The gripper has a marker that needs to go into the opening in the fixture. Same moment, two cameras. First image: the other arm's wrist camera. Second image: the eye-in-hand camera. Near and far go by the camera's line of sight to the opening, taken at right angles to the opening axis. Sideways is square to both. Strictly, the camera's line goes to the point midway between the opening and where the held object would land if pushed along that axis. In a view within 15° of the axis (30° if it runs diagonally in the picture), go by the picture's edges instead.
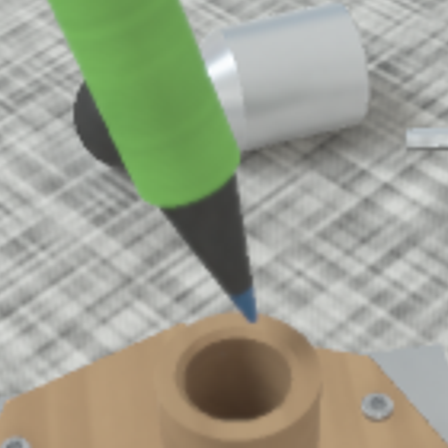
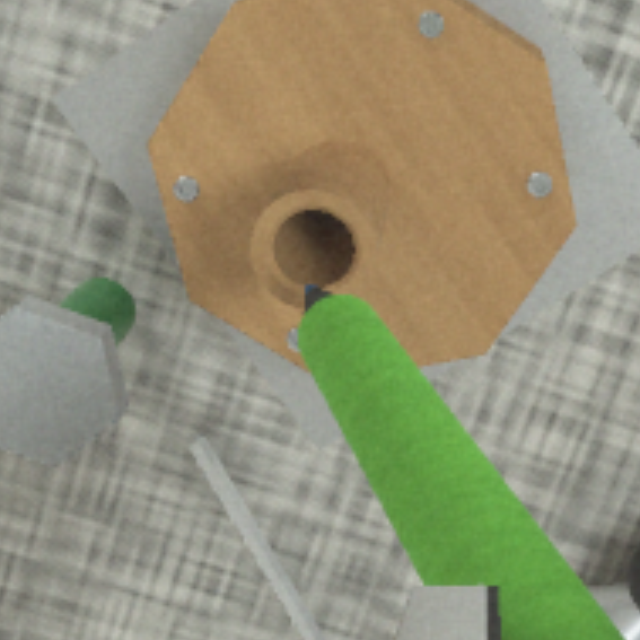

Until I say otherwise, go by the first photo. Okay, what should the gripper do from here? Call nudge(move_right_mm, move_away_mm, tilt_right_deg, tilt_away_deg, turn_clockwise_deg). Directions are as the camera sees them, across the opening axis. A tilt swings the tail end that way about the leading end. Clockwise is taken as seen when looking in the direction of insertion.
nudge(-2.0, -3.6, 17, -7, 0)
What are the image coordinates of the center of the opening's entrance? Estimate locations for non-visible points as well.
[237, 373]
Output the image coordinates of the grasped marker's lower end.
[253, 320]
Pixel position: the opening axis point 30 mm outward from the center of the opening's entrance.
[228, 173]
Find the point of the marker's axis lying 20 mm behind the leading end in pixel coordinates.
[192, 181]
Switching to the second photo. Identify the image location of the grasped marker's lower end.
[308, 287]
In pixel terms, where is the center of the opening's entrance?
[313, 251]
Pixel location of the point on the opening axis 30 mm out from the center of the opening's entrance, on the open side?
[283, 322]
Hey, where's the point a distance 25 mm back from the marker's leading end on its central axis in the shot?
[345, 344]
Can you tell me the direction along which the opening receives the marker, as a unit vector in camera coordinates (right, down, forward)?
[0.00, -0.24, 0.97]
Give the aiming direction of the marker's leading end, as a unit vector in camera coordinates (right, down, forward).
[-0.31, -0.21, 0.93]
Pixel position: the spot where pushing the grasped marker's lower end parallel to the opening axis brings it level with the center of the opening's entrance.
[313, 276]
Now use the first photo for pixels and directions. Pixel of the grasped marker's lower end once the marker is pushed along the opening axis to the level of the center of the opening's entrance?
[254, 348]
